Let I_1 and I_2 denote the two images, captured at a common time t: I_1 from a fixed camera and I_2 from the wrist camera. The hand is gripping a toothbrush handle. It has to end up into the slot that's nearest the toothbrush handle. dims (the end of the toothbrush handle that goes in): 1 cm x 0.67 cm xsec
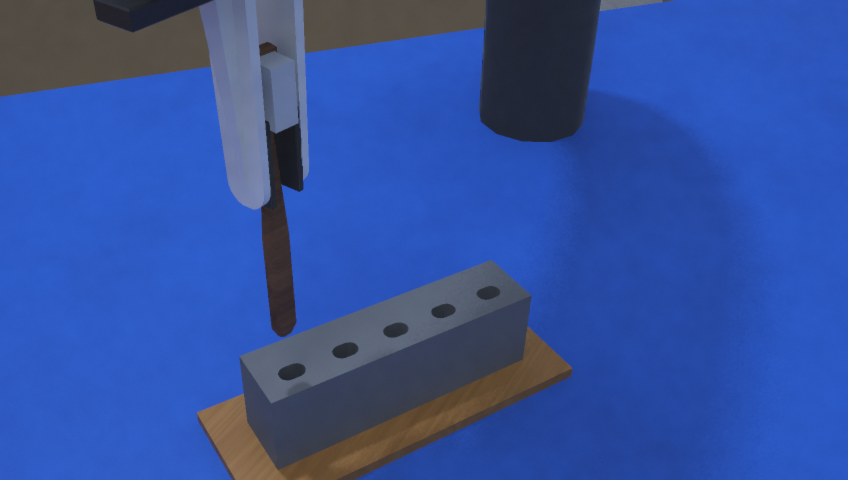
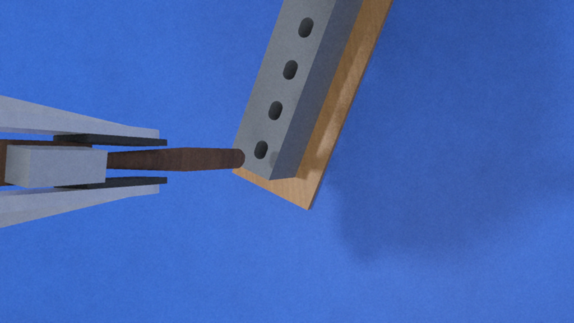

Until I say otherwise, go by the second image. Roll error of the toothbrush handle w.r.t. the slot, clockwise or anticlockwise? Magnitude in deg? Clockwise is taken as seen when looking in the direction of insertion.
anticlockwise, 15 degrees
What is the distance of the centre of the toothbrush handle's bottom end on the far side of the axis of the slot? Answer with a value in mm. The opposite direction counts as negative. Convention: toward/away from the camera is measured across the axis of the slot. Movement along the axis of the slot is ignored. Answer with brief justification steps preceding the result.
The second image: leading end at (241, 158), slot at (260, 149)
The first image: leading end at (284, 332), slot at (292, 371)
Let g be the gap along the axis, d the offset away from the second image's camera, and s the offset downward in the second image
s ≈ 4.9 mm
In the second image it looks 9.7 mm out along the axis: 0.47 g + 0.88 d - 0.02 s = 9.7
In the first image it looks 14.9 mm out along the axis: 0.71 g + 0.5 d - 0.49 s = 14.9
Solving: g = 26.5 mm, d = -3.0 mm
Final answer: -3.0
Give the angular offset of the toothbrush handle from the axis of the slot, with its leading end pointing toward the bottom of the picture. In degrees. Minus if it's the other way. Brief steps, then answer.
Leading end at (241, 158)
50 mm back along its center line: (175, 159)
If it were straight, that would be at (175, 158)
The difference has a component of 1.2 px toward the bottom of the picture
At about 2.55 px/mm, that's 1.2 / 2.55 = 0.5 mm
Its back end leans asin(0.5 / 50) = 1° that way, so its leading end points toward the top of the picture
Final answer: -1
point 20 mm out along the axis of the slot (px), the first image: (289, 334)
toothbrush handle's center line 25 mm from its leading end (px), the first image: (279, 280)
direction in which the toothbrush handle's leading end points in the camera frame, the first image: [-0.02, 0.80, 0.60]
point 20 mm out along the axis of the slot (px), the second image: (243, 149)
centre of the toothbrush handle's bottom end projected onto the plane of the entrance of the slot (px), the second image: (265, 158)
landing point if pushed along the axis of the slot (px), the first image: (288, 381)
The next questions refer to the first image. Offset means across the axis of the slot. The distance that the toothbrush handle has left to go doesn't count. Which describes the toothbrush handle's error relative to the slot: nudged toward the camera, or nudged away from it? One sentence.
It's nudged toward the camera.
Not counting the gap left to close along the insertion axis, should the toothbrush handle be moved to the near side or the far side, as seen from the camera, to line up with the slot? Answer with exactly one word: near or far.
far
